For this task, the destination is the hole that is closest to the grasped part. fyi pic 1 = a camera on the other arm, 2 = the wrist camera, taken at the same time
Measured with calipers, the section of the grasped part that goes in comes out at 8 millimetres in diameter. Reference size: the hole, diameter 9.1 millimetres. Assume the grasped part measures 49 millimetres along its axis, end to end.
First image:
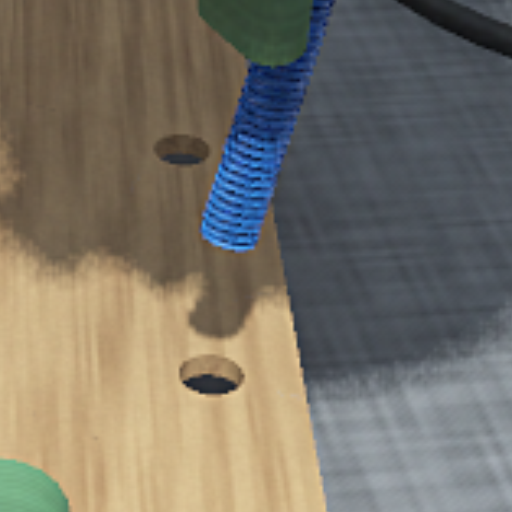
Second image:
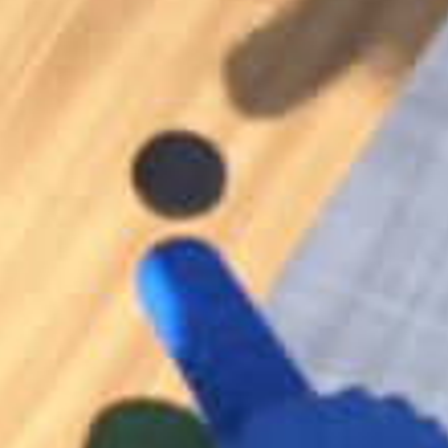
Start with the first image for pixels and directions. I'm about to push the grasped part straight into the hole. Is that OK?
No. Tilt the grasped part's rear end 11 degrees left and 7 degrees towards the camera, pivoting on its tip. Move the grasped part 0.6 mm left and 0.8 mm away from the camera. Then slide it straight in.
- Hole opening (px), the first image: (211, 374)
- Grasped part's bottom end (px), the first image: (227, 236)
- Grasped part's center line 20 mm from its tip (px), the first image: (270, 100)
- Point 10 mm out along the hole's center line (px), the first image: (216, 316)
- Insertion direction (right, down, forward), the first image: [-0.04, 0.76, 0.65]
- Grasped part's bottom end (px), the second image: (179, 276)
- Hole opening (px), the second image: (179, 175)
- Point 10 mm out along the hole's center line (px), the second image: (179, 211)
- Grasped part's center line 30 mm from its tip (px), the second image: (280, 439)
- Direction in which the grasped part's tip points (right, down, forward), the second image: [-0.42, -0.44, 0.80]
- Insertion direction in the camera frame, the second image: [-0.20, -0.42, 0.88]
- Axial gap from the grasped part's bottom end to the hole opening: 23.5 mm
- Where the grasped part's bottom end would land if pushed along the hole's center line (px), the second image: (179, 185)
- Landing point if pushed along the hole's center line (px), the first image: (215, 378)

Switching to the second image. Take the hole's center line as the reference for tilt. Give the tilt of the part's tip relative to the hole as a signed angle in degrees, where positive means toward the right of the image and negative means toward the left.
-13°

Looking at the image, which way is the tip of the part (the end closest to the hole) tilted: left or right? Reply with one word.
left
